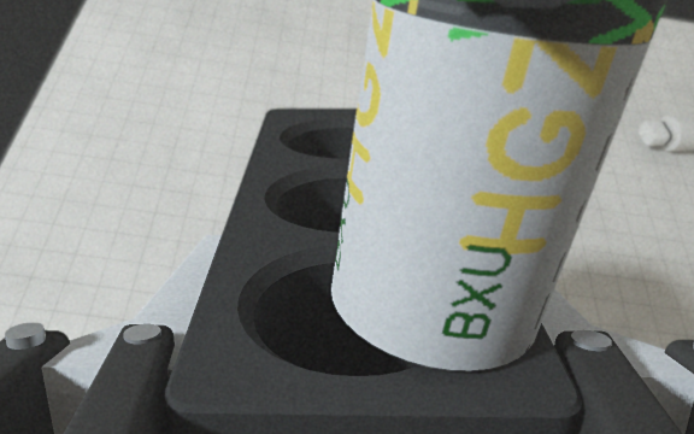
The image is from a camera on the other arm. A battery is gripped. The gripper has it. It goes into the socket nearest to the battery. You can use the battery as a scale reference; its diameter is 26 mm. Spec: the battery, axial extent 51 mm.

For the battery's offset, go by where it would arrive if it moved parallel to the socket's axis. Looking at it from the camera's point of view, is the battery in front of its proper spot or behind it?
front

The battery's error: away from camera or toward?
Toward the camera.

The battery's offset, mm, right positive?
10.4 mm

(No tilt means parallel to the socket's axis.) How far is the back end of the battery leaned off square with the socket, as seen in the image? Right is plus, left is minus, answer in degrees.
6°

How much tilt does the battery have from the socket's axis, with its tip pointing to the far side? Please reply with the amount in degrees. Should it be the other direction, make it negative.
0

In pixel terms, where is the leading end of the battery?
(431, 302)

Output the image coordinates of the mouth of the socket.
(351, 299)

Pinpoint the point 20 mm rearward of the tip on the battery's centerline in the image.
(469, 155)

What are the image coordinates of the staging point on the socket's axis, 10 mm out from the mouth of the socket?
(353, 232)

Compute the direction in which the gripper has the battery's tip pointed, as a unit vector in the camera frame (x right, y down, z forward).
[-0.10, 0.85, 0.52]

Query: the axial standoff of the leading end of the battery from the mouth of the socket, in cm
0.15

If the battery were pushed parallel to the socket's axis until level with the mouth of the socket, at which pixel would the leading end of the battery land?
(430, 312)

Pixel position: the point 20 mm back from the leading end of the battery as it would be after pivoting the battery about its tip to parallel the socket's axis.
(448, 152)
